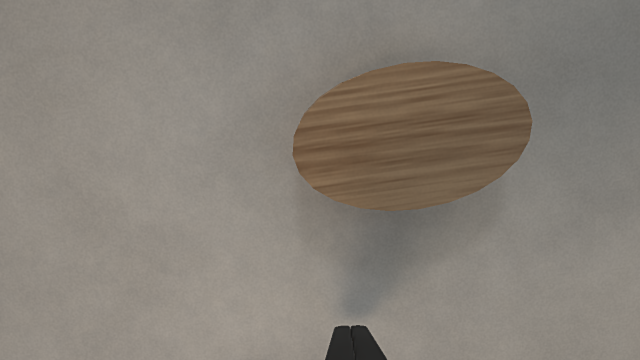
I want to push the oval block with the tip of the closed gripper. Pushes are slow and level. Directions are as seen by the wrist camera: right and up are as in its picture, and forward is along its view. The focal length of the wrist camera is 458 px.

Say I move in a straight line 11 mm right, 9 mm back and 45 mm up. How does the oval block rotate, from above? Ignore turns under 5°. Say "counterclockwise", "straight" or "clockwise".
straight
